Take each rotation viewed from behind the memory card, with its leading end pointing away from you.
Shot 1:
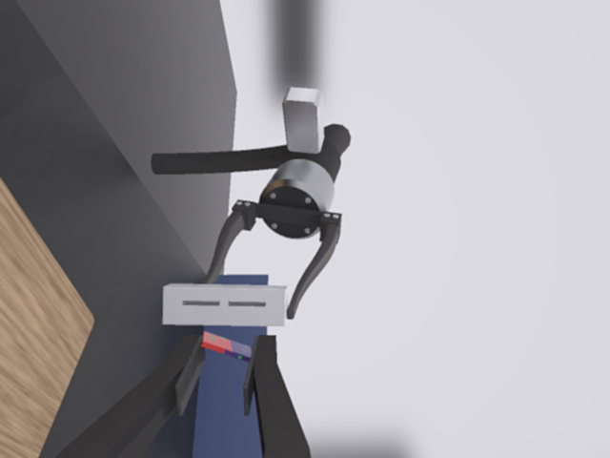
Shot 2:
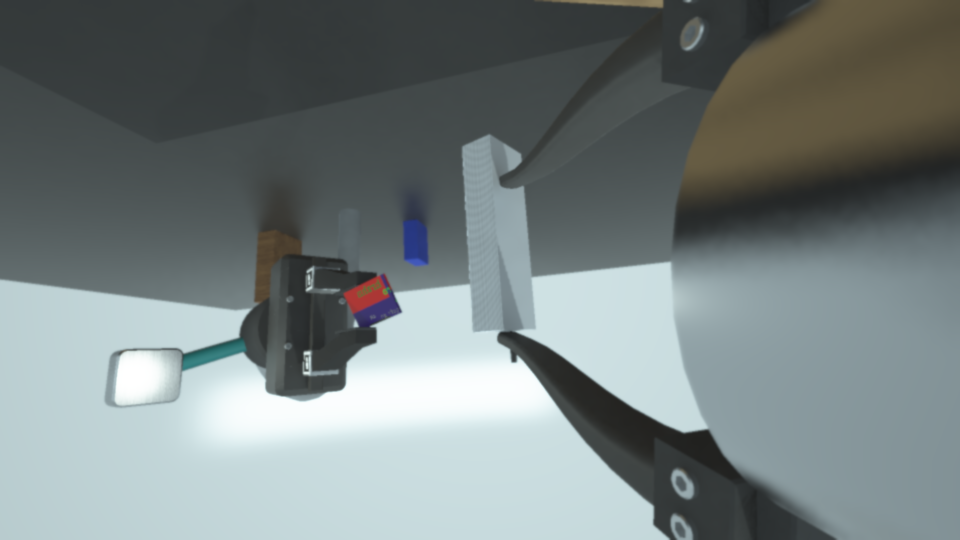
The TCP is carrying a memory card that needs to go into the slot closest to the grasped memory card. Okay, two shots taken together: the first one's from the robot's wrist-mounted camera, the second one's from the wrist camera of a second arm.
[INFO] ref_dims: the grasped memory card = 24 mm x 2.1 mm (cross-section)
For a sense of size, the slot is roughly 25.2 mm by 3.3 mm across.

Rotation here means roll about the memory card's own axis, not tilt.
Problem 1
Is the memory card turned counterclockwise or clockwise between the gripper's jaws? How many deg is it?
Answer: clockwise, 20.6°
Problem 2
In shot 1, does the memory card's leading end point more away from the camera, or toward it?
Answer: away
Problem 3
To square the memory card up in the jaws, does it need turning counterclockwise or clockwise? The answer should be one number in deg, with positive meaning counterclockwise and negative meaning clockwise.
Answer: +20.6
